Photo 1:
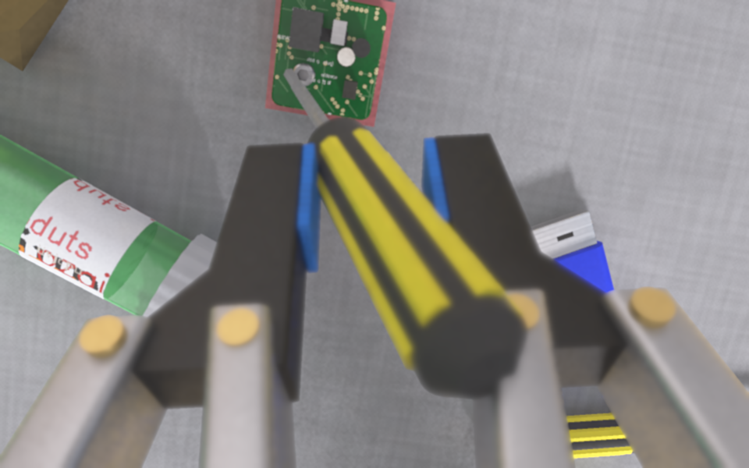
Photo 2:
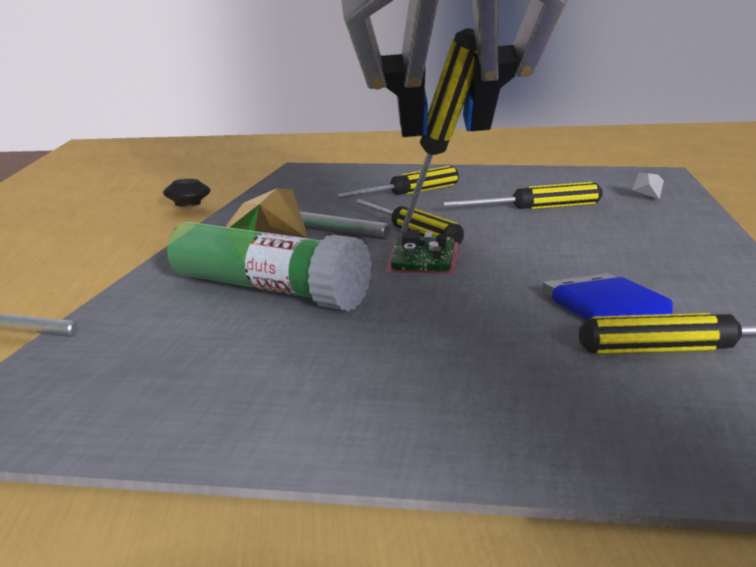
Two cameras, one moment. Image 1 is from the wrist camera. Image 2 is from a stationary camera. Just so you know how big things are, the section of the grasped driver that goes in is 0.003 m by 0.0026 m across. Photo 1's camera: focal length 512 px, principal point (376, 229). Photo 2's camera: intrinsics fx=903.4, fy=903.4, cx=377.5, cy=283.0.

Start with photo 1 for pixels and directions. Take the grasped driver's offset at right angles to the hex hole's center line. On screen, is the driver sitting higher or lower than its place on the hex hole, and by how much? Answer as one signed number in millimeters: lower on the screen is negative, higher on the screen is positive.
+1 mm
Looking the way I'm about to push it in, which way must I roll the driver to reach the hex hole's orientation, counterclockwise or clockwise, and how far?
Clockwise, 13°.
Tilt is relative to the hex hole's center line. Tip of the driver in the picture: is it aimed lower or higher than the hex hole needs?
higher
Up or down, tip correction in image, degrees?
Down 12°
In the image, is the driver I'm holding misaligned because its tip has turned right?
No
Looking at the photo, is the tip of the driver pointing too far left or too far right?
It's pointing too far left.
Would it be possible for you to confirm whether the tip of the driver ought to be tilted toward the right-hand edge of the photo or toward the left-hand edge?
It ought to be tilted toward the right-hand edge.
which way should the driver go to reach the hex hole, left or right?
right
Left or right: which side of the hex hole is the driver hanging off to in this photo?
left
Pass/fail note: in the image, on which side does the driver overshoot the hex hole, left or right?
Left
